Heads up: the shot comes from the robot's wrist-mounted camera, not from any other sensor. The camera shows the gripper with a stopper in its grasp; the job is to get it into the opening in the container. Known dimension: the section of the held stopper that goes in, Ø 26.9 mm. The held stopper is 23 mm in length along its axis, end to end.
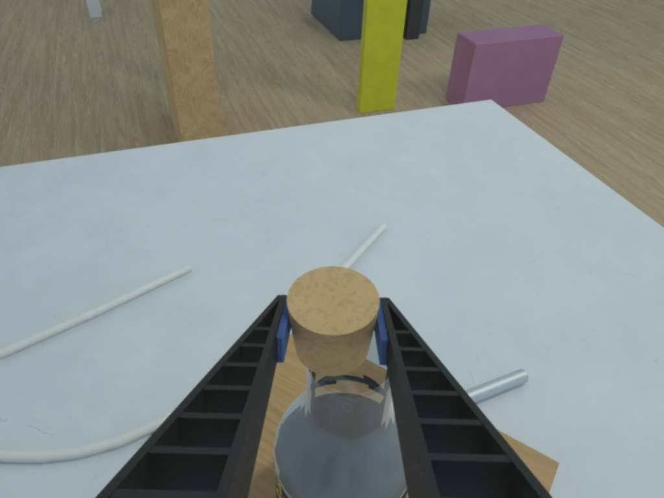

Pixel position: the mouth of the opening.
x=352, y=358

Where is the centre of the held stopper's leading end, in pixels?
x=332, y=344

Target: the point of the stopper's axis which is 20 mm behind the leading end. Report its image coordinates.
x=333, y=305

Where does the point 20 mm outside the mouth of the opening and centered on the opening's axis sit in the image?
x=356, y=318

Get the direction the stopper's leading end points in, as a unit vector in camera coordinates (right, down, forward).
[-0.01, 0.74, 0.67]

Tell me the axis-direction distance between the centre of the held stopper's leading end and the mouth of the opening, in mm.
5 mm

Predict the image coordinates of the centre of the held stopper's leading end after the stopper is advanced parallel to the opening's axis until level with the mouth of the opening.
x=331, y=354
